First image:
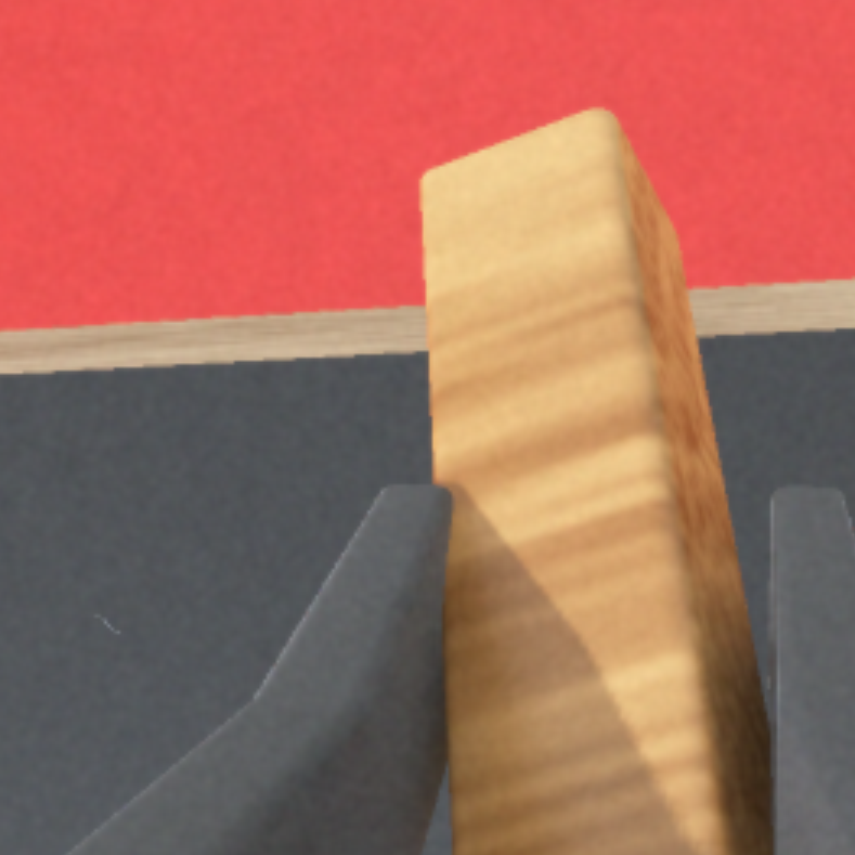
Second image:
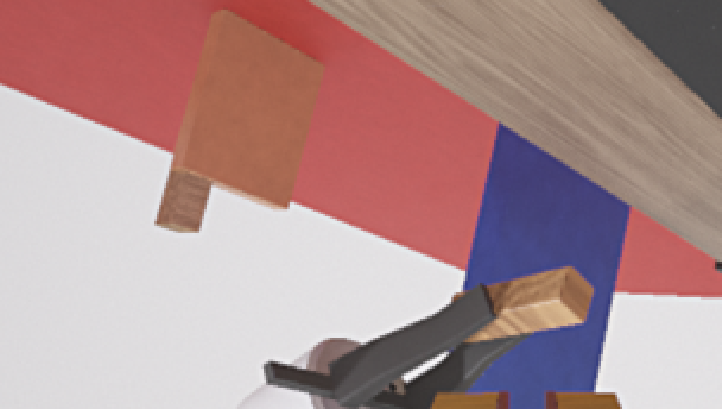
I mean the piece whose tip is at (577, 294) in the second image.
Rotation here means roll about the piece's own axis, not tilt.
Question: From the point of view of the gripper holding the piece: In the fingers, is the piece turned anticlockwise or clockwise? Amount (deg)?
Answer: anticlockwise, 19°
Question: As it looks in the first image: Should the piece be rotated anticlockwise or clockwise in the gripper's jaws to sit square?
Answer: clockwise
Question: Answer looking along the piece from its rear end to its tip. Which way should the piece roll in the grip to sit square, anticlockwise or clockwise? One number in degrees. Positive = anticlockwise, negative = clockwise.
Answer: -19
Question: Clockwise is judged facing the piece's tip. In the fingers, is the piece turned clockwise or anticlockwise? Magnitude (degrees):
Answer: clockwise, 19°
